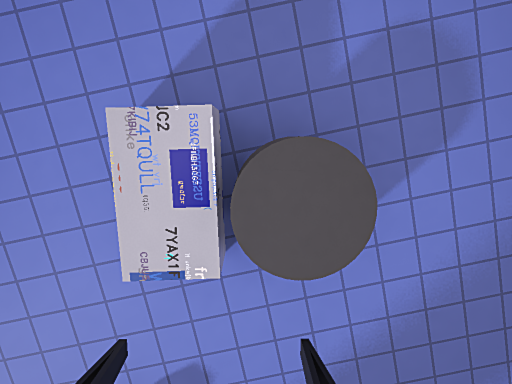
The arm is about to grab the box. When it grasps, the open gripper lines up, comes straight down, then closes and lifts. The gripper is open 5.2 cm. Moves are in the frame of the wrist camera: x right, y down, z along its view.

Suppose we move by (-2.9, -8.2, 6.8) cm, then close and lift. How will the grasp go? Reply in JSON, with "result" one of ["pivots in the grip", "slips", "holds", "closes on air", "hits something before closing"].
{"result": "holds"}

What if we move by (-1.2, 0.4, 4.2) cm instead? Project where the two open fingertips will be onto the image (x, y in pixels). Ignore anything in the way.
(136, 310) and (258, 310)

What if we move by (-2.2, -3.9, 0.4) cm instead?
(61, 217) and (228, 218)

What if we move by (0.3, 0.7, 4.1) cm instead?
(170, 319) and (294, 319)
